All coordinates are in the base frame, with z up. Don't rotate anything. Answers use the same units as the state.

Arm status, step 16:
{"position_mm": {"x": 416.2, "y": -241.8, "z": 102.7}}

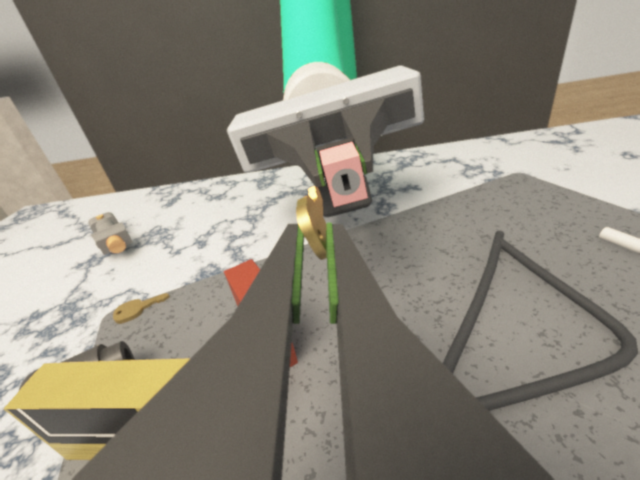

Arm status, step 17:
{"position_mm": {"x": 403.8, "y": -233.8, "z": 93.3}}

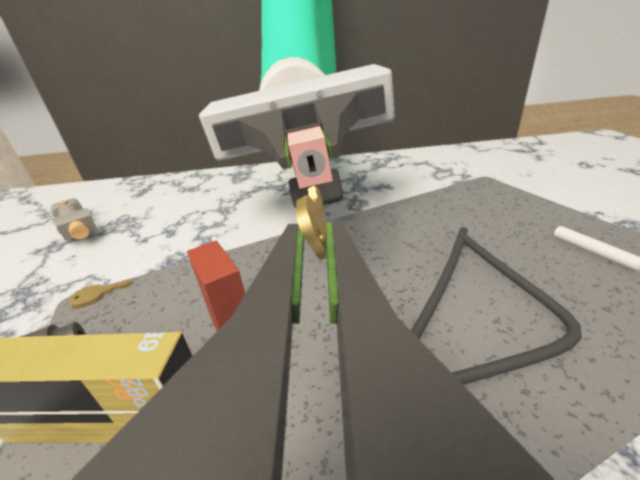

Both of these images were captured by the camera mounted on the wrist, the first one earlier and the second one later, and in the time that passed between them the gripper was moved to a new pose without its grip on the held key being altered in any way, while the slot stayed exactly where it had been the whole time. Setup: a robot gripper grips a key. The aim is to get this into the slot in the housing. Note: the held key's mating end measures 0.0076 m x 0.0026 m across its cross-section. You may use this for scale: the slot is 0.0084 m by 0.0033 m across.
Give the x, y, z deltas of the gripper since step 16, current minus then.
{"x": -12.4, "y": 8.0, "z": -9.4}
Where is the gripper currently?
{"x": 403.8, "y": -233.8, "z": 93.3}
